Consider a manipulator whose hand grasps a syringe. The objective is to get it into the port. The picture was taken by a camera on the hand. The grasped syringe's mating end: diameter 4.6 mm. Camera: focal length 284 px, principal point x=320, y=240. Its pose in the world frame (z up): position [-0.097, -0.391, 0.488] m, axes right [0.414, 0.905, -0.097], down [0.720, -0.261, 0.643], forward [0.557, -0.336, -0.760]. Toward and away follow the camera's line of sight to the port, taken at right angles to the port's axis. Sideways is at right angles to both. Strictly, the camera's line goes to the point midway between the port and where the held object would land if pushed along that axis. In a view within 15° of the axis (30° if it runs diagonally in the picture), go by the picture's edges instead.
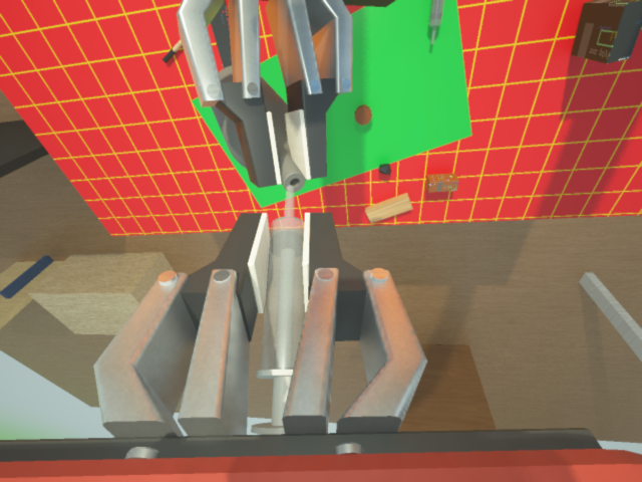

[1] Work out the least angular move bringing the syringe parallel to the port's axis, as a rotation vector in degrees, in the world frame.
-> [-25, -5, 10]
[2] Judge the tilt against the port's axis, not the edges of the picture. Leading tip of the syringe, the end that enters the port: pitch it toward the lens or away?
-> Away
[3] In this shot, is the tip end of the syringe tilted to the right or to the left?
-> It's tilted to the right.
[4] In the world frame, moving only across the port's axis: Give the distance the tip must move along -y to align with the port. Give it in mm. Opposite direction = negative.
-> -3
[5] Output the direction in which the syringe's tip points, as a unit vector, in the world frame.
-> [-0.39, 0.06, -0.92]
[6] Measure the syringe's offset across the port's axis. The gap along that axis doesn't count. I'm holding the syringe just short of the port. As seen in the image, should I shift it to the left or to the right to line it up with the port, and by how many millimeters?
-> To the right, 3 mm
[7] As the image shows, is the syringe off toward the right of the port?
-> No
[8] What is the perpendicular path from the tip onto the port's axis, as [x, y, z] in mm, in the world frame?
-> [0.0, 2.7, -1.2]
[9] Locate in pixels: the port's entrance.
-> x=294, y=183
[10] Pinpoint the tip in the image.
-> x=290, y=187
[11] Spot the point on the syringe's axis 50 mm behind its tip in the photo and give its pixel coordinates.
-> x=286, y=291
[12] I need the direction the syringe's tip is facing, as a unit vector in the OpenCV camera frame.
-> [-0.02, -0.89, 0.46]
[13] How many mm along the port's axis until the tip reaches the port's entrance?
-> 1 mm
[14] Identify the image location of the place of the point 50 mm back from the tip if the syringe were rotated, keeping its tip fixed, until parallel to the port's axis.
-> x=336, y=263
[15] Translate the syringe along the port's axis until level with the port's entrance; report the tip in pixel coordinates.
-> x=289, y=186
